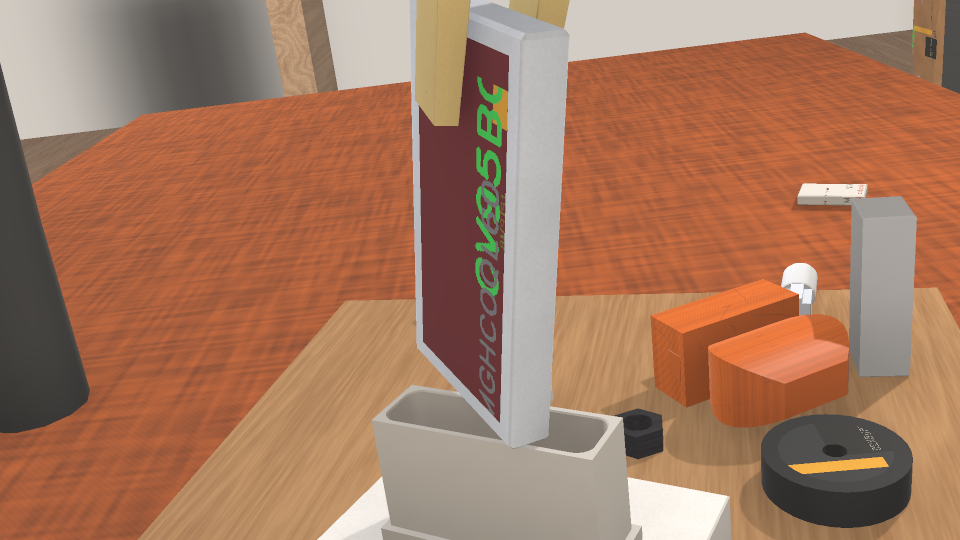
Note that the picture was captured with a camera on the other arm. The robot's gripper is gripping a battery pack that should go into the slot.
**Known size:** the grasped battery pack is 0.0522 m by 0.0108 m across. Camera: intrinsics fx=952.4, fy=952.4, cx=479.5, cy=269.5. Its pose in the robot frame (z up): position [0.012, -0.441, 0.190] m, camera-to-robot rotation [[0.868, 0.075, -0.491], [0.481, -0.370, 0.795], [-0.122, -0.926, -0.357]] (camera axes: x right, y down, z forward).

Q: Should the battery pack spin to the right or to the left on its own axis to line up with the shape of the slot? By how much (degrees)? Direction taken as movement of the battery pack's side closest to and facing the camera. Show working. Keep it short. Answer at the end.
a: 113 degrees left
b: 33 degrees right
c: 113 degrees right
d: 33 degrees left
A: Across its bottom, its midline runs from (462, 395) to (492, 386)
Matched to the slot, that would run from (469, 399) to (485, 382)
So it's rolled about 33° to the left
Answer: b
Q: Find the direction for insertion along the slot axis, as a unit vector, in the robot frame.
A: [0.00, 0.00, -1.00]
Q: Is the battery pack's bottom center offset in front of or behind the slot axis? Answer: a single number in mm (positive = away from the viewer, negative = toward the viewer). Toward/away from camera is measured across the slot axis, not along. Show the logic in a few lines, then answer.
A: Bottom at (477, 390), slot at (493, 418)
Gap along the axis ≈ 4.1 mm
Pushed straight in, it lands at (479, 405)
Its miss has a component of 15.6 px away from the viewer
Scale that way ≈ 1.97 px/mm
Offset = 15.6 / 1.97 = 7.9 mm
Answer: 7.9
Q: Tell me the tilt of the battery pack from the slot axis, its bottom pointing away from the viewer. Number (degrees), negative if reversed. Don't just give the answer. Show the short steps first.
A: If it were straight, the battery pack would be seen about 62° from end-on
It's seen about 56° from end-on
Its tail end leans 62 - 56 = 6° toward the viewer, so its bottom points away from the viewer
Answer: 6
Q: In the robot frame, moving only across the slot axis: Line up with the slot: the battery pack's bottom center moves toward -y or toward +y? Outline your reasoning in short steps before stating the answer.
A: Move to the right ≈ 2.9 mm, along [0.84, 0.54, 0.00]
Move away from the viewer ≈ -7.9 mm, along [-0.54, 0.84, 0.00]
y: 2.9 × 0.54 + -7.9 × 0.84 = -5.1 mm
Answer: -y
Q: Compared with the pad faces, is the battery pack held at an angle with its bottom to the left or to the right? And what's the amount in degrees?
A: 5 degrees right
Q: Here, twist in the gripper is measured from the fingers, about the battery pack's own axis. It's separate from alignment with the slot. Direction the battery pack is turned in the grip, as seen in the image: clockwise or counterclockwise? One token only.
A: counterclockwise
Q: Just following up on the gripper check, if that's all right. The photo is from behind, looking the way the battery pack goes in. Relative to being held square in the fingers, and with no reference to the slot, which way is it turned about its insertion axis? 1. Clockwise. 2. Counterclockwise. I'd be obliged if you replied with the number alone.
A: 2
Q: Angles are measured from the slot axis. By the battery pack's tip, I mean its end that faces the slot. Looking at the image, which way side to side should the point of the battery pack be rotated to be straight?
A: Right
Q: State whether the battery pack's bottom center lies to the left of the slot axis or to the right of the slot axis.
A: left
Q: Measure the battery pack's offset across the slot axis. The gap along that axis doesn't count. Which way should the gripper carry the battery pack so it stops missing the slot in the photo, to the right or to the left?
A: It should carry it to the right.
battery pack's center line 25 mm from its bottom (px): (478, 304)
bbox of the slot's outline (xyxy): [387, 390, 606, 451]
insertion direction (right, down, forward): [0.12, 0.93, 0.36]
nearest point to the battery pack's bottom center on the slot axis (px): (491, 404)
